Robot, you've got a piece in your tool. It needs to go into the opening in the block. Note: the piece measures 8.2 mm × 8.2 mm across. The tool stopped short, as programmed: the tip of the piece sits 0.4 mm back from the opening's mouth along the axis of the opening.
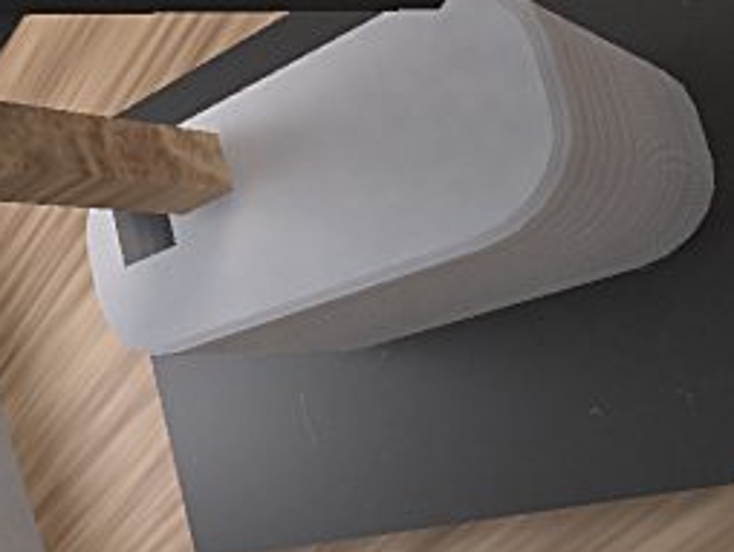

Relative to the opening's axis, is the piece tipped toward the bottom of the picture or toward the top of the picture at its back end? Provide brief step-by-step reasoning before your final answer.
Tip at (202,175)
30 mm back along its center line: (40,157)
If it were straight, that would be at (52,150)
The difference has a component of 7.6 px toward the bottom of the picture
At about 8.76 px/mm, that's 7.6 / 8.76 = 0.9 mm
Its back end leans asin(0.9 / 30) = 2° that way, so its tip points toward the top of the picture
Answer: Down
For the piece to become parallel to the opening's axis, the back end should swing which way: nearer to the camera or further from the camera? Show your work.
If it were straight, the piece would be seen about 35° from end-on
It's seen about 39° from end-on
Its back end leans 39 - 35 = 4° further from the camera, so its tip points nearer to the camera
Answer: Nearer
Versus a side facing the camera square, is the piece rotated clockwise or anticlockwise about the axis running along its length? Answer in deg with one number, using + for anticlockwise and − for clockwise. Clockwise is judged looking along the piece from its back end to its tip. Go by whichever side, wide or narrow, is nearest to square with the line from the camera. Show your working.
Across its tip, its midline runs from (195,147) to (209,203)
Square to the camera, that would run from (207,144) to (196,205)
So it's rolled about 30° anticlockwise
Answer: +30
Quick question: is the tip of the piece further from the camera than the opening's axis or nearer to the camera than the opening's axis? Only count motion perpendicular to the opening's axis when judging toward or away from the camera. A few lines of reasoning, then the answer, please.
Tip at (202,175), opening at (142,226)
Gap along the axis ≈ 0.4 mm
Pushed straight in, it lands at (203,175)
Its miss has a component of 50.5 px nearer to the camera
Scale that way ≈ 5.89 px/mm
Offset = 50.5 / 5.89 = 8.6 mm
Answer: Nearer
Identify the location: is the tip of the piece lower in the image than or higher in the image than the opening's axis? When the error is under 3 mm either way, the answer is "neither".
Higher
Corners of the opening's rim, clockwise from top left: (111,208), (161,183), (176,245), (124,267)
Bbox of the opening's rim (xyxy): [111, 183, 176, 267]
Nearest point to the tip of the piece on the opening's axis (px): (141,226)
